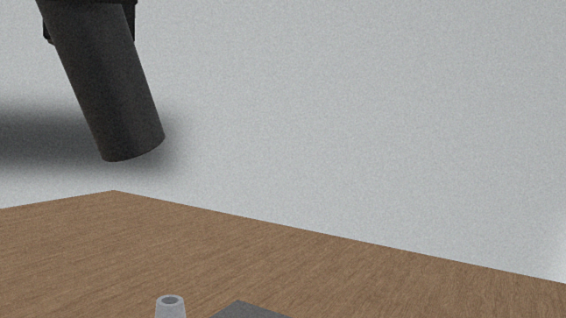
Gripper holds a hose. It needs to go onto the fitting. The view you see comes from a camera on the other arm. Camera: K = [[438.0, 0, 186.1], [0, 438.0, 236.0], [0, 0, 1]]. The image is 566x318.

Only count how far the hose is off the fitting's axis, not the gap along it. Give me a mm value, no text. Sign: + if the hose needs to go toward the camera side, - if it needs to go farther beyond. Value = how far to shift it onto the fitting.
7.4
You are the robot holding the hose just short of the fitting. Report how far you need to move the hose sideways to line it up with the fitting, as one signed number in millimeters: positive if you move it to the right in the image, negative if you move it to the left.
+5.5 mm
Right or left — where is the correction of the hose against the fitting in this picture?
Right
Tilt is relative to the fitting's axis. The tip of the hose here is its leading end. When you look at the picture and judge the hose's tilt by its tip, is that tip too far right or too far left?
The tip is too far right.
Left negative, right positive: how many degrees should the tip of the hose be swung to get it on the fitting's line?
-17°
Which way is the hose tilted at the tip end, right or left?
Right
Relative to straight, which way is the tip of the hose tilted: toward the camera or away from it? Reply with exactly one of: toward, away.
away
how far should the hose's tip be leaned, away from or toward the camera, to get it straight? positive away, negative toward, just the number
-12°
